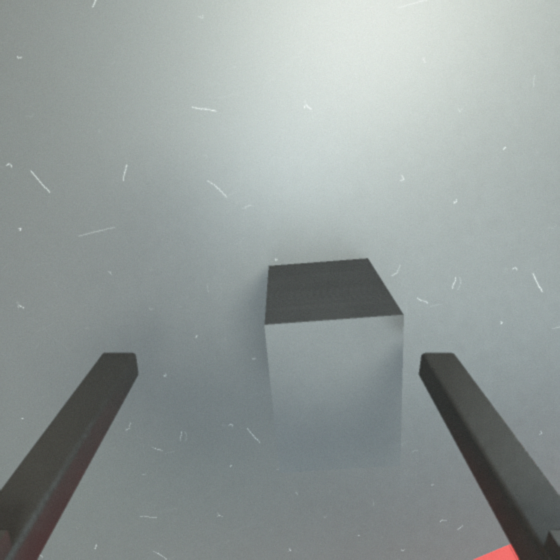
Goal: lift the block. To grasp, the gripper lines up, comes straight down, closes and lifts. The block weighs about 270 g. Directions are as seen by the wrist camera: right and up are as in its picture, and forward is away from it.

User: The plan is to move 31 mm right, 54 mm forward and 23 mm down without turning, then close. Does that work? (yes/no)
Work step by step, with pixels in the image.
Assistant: Open fingertips: [239, 388] and [447, 388]
Their height above the table: 47 mm
Way in: clear.
The fingers overlap it by 26 mm from their tips.
Width at the pads: 55 mm
Once gripped, the pads press on it about 5° from head-on.
Weight: about 270 g
Center of mass: [327, 355], 12 mm horizontally from the middle of where it's gripped
The pads can hold that.
Answer: yes
